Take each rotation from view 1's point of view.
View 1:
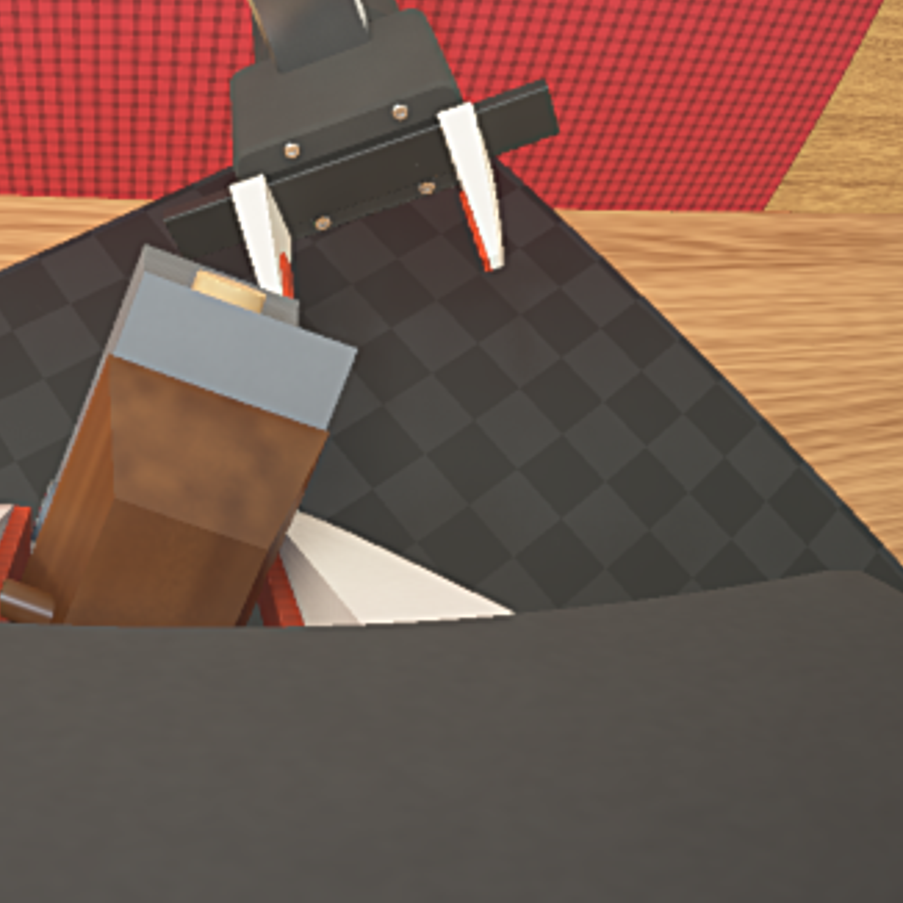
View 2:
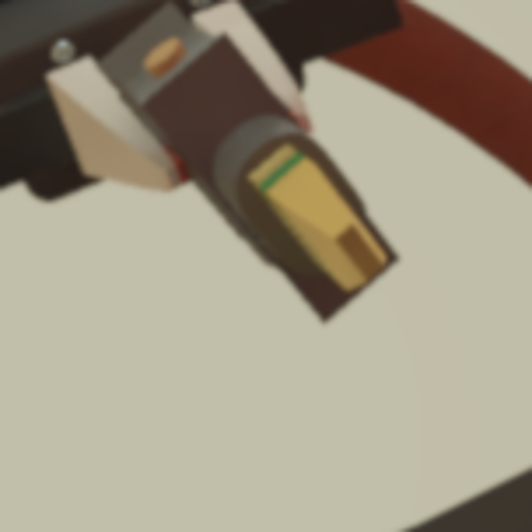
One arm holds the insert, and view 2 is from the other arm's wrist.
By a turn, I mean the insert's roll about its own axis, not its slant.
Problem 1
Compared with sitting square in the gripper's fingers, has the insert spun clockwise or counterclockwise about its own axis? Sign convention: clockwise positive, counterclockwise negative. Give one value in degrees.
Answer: +19.6

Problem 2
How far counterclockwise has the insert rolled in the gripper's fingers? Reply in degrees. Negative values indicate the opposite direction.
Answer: -19.6
